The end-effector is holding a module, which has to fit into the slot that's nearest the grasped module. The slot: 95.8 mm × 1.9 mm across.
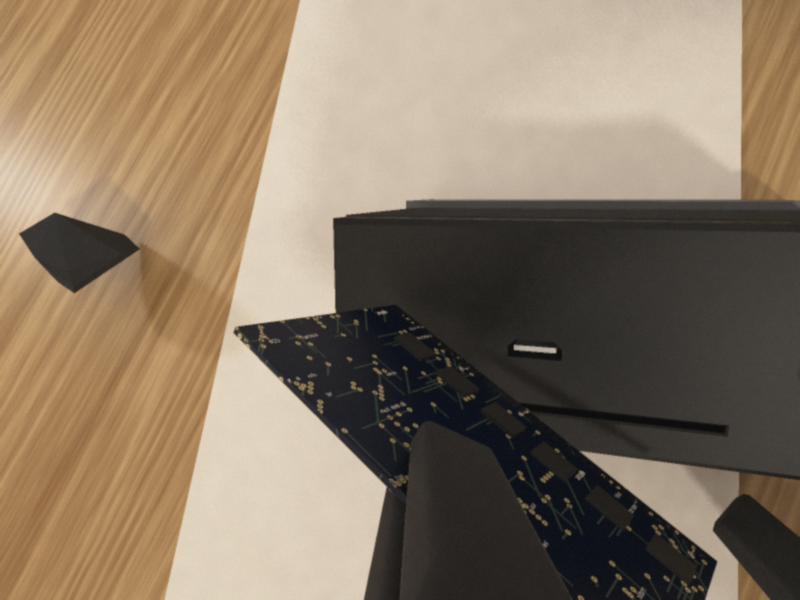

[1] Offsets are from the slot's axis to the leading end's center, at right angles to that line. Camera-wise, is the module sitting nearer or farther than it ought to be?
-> nearer

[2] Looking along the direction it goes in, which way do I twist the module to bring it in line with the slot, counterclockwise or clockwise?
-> Twist it 29° counterclockwise.

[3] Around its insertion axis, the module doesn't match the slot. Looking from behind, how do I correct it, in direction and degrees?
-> Counter-clockwise by 29°

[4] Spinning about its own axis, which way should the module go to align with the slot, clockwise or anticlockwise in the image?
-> It should go anticlockwise.

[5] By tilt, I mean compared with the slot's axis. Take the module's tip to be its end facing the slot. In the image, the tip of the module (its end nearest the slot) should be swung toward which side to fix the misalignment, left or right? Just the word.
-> left

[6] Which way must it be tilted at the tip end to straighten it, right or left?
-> left

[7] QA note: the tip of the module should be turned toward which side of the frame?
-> Left
